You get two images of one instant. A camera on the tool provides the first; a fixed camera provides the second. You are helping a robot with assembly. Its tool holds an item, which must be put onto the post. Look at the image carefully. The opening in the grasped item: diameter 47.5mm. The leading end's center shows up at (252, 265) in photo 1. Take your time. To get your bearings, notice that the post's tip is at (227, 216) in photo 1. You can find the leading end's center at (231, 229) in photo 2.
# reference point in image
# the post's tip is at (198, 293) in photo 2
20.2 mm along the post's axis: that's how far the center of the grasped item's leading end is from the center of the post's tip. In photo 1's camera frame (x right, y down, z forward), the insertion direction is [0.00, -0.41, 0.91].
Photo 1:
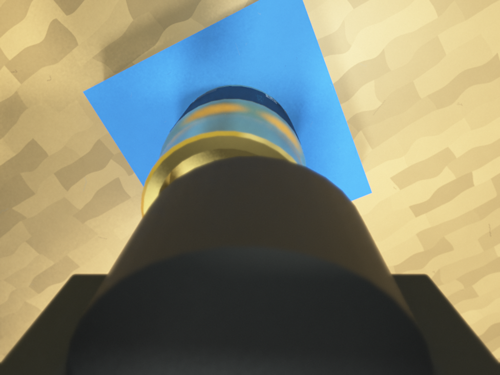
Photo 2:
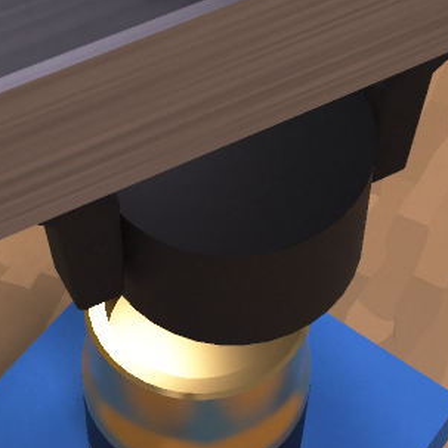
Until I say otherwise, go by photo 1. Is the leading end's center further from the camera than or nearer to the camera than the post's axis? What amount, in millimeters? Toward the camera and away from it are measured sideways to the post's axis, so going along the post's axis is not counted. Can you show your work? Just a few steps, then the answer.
Photo 1: leading end at (252, 265), post at (227, 216)
Photo 2: leading end at (231, 229), post at (198, 293)
Let g be the gap along the axis, d the offset away from photo 1's camera, and s the offset to the right in photo 1
s ≈ 6.5 mm
In photo 1 it looks 9.9 mm out along the axis: 0.48 g + 0.87 d - 0.06 s = 9.9
In photo 2 it looks 12.4 mm out along the axis: 0.52 g - 0.77 d + 0.37 s = 12.4
Solving: g = 20.2 mm, d = 0.7 mm
So: 0.7 mm further
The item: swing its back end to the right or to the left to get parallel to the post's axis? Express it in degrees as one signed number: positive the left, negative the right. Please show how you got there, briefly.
Leading end at (252, 265)
20 mm back along its center line: (249, 337)
If it were straight, that would be at (253, 337)
The difference has a component of 3.5 px to the left
At about 5.95 px/mm, that's 3.5 / 5.95 = 0.6 mm
Its back end leans asin(0.6 / 20) = 2° that way, so its leading end points to the right
So: -2
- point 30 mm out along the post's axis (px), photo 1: (219, 292)
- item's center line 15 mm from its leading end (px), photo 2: (231, 185)
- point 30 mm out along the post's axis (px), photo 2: (200, 209)
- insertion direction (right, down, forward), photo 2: [-0.01, 0.63, 0.78]
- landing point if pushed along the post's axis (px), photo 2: (228, 284)
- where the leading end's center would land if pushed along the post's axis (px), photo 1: (252, 219)
